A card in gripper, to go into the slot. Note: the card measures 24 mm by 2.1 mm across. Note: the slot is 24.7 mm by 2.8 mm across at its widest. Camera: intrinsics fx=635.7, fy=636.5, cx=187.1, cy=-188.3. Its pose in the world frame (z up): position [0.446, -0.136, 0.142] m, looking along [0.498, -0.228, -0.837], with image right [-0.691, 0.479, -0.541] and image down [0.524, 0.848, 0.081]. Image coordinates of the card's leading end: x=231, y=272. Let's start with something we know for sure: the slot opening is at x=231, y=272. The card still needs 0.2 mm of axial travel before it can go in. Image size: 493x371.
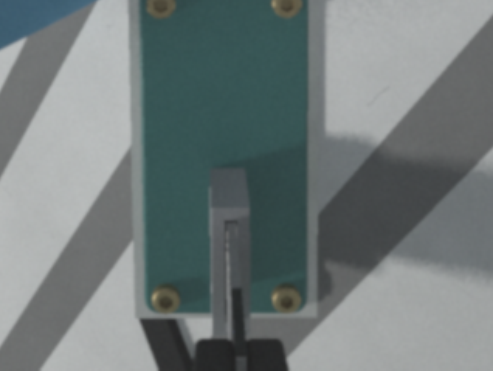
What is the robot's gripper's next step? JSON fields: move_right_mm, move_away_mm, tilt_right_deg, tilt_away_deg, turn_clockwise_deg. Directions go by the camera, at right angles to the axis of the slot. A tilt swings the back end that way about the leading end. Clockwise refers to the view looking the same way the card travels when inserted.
{"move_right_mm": 0.0, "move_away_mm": 0.2, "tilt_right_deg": 0, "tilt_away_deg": 0, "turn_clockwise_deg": 0}
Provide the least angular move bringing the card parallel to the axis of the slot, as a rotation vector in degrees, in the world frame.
[0, 0, 0]
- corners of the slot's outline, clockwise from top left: x=224, y=220, x=236, y=220, x=237, y=323, x=225, y=323
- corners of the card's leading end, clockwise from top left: x=226, y=221, x=235, y=221, x=236, y=321, x=226, y=321
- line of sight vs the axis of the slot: 41°
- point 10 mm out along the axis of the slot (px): x=233, y=310
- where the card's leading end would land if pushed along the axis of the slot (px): x=231, y=271
